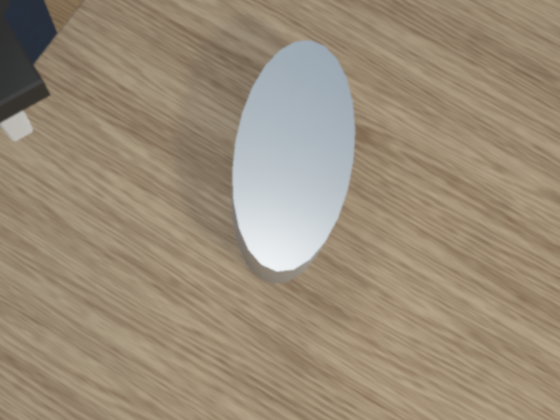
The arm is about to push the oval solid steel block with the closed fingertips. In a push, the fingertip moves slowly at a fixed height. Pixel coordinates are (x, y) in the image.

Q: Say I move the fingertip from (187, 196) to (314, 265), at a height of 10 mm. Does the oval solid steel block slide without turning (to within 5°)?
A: No
